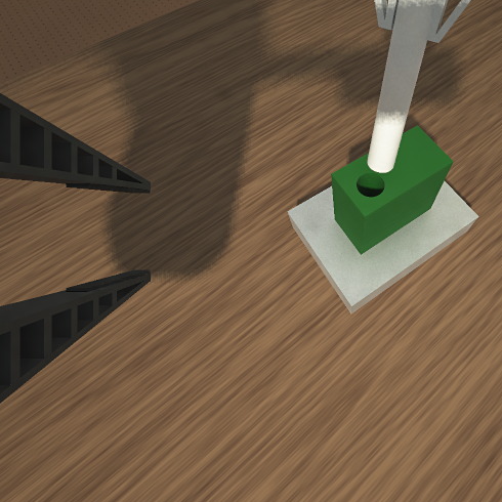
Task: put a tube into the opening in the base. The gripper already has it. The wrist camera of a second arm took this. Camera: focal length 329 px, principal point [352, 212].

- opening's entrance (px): [370, 184]
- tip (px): [380, 165]
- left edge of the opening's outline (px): [356, 182]
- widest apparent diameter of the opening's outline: 28 px
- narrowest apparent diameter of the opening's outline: 24 px
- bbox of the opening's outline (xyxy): [356, 173, 384, 197]
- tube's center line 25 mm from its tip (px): [392, 111]
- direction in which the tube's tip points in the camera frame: [-0.13, 0.72, 0.68]
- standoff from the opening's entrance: 9.1 mm
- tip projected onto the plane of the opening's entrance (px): [378, 177]
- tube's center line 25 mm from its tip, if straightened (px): [386, 125]
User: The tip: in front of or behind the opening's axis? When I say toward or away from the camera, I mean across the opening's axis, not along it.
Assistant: behind
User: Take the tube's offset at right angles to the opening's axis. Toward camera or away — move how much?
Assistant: 4.7 mm toward the camera.
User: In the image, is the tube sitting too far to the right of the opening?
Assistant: Yes
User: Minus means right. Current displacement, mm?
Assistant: -3.0 mm
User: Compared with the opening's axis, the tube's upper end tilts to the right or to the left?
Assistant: right
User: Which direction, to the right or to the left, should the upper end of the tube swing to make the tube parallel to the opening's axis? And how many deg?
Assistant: 4° left
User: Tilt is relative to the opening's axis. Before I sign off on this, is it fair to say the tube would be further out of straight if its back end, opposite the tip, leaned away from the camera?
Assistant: Yes
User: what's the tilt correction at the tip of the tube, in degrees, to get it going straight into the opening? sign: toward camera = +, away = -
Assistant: -20°
